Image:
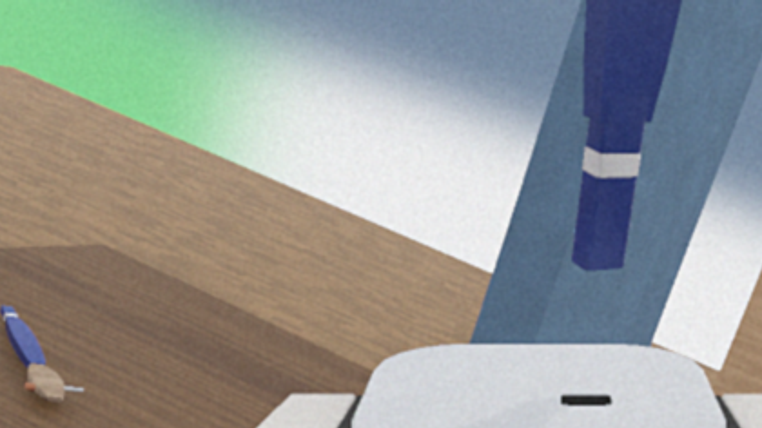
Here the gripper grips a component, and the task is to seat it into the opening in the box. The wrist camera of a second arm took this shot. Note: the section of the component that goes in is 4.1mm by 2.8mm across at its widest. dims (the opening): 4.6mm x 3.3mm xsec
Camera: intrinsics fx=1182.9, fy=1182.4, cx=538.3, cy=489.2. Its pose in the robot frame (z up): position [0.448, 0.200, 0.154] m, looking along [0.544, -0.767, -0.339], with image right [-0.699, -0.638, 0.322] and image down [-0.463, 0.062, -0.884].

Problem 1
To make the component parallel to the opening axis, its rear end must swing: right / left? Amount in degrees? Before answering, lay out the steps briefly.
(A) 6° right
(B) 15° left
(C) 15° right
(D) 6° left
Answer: Tip at (597, 264)
10 mm back along its center line: (613, 147)
If it were straight, that would be at (599, 144)
The difference has a component of 13.8 px right
At about 12.13 px/mm, that's 13.8 / 12.13 = 1.1 mm
Its rear end leans asin(1.1 / 10) = 6° that way, so its tip points left
Answer: D

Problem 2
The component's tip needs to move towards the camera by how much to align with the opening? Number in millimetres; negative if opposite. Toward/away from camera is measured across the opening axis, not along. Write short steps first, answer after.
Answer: Tip at (597, 264), opening at (586, 399)
Gap along the axis ≈ 11.6 mm
Pushed straight in, it lands at (594, 393)
Its miss has a component of 6.1 px away from the camera
Scale that way ≈ 3.42 px/mm
Offset = 6.1 / 3.42 = 1.8 mm
Answer: +1.8

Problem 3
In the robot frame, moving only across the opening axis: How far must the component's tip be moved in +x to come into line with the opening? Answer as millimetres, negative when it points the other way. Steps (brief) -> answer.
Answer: Move right ≈ -0.8 mm, along [-0.73, -0.60, 0.32]
Move away from the camera ≈ -1.8 mm, along [0.65, -0.76, 0.04]
x: -0.8 × -0.73 + -1.8 × 0.65 = -0.6 mm
Answer: -0.6

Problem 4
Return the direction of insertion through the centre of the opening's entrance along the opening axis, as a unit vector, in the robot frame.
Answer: [-0.22, -0.23, -0.95]

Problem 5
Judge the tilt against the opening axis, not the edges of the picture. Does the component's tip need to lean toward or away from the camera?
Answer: It needs to lean toward the camera.

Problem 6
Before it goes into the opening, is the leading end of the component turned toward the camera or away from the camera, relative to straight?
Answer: away

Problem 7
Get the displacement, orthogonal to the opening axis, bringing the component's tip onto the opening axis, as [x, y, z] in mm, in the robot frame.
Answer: [-0.6, 1.8, -0.3]

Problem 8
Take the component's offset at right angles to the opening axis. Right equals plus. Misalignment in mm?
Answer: 0.8 mm

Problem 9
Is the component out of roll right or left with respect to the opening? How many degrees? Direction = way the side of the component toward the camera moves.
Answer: right, 30°

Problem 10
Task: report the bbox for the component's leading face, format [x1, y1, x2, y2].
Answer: [568, 258, 625, 271]

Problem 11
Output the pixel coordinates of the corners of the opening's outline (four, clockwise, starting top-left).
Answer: (560, 394), (611, 394), (613, 405), (560, 405)

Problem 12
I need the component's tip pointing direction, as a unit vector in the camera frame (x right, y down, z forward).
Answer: [-0.11, 0.87, 0.48]
